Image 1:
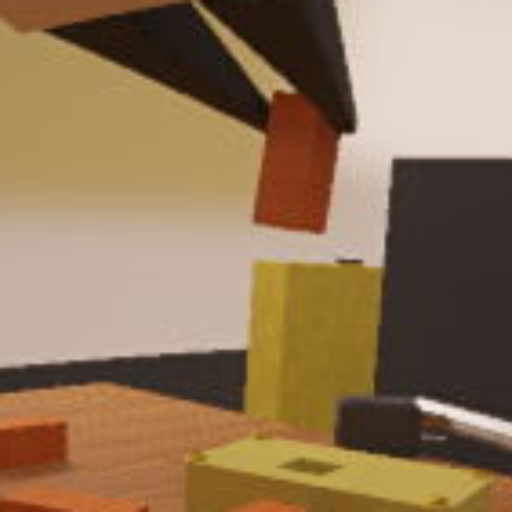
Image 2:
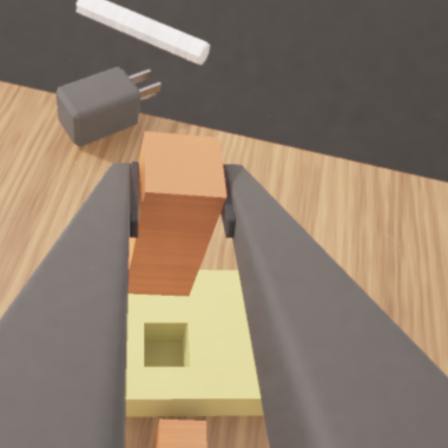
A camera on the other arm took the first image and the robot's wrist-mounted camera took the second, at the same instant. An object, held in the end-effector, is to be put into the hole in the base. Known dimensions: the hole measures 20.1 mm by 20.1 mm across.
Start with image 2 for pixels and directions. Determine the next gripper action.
Tilt the object's top 3° left and 4° closer to the camera, pivoting on its tip. Move the object 8.8 mm right and 11.1 mm farther from the camera. Then push it straight in.
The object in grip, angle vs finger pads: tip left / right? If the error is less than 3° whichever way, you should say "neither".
left
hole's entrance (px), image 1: (310, 466)
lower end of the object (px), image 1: (288, 229)
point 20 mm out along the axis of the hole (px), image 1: (313, 414)
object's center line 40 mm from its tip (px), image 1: (306, 122)
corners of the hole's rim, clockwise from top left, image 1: (274, 467), (299, 457), (345, 466), (322, 476)
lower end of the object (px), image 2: (156, 266)
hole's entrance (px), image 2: (166, 344)
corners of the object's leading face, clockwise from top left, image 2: (125, 238), (185, 242), (189, 296), (124, 294)
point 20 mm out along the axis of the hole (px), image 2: (170, 326)
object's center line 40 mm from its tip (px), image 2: (177, 186)
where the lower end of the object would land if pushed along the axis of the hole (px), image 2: (141, 365)
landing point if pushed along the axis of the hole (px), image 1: (273, 466)
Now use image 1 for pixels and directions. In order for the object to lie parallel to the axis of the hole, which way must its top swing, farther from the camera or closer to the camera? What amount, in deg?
closer, 1°
